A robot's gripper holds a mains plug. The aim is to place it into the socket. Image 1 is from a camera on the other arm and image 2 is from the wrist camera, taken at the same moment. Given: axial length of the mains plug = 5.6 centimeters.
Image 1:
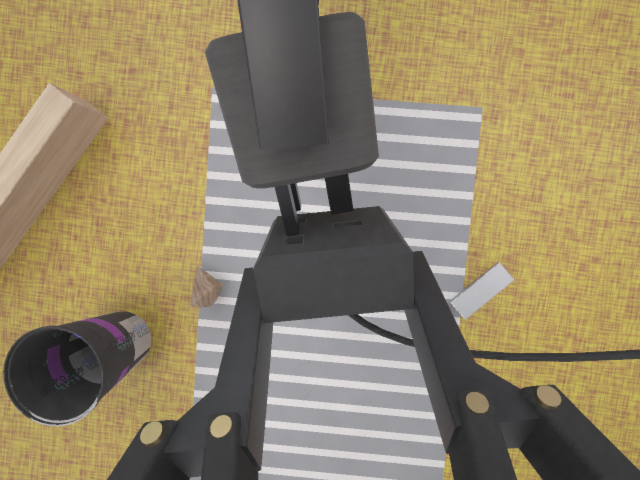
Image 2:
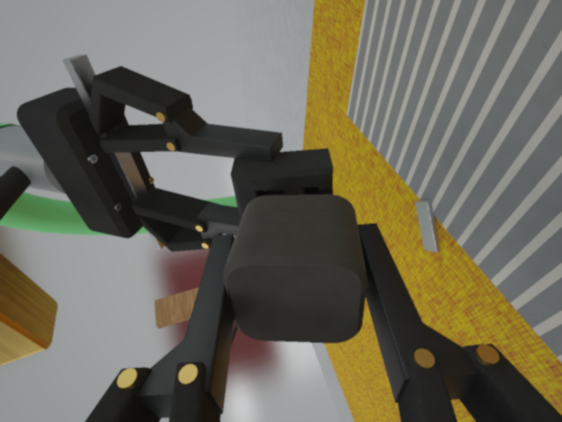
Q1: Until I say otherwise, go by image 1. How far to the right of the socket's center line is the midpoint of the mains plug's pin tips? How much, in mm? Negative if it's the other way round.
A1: -1
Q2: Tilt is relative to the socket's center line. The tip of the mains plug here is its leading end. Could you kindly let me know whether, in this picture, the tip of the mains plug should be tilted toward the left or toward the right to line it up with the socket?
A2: The tip should be tilted toward the left.
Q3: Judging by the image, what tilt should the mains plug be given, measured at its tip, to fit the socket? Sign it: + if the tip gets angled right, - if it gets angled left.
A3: -4°
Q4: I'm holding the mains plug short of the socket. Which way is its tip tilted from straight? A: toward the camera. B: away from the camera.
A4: B
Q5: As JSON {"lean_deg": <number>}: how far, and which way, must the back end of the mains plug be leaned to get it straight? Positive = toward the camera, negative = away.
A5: {"lean_deg": -5}
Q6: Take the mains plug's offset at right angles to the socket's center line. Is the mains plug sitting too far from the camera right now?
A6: Yes
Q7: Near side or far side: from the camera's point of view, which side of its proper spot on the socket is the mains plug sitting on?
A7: Far side
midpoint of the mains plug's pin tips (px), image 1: (321,214)
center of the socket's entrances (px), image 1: (324,225)
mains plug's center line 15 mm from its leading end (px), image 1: (313,173)
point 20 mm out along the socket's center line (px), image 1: (318,166)
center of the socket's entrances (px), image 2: (289,209)
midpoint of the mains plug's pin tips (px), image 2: (302,210)
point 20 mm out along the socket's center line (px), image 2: (290,238)
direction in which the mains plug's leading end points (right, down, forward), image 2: [0.08, -0.57, 0.81]
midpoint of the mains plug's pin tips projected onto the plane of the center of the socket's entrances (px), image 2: (301,207)
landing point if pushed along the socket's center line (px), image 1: (321,220)
